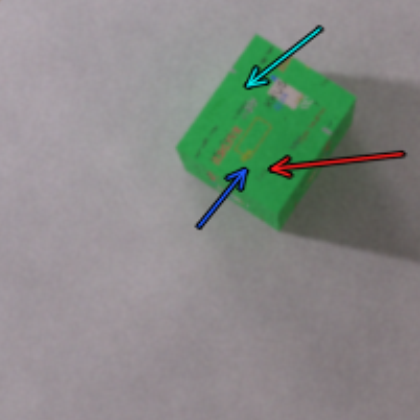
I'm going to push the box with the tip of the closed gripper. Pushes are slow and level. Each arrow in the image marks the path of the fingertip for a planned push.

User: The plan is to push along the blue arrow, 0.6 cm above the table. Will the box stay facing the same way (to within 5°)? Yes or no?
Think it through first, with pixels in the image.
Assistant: The push goes from [199, 226] to [244, 170].
In the image, it goes mostly up.
The center of mass is at [267, 135]. Projected to the push's height, it's at [268, 144].
The push's line passes through the center of mass.
Pushing up, through the center of mass, slides it with almost no turn.
Answer: Yes
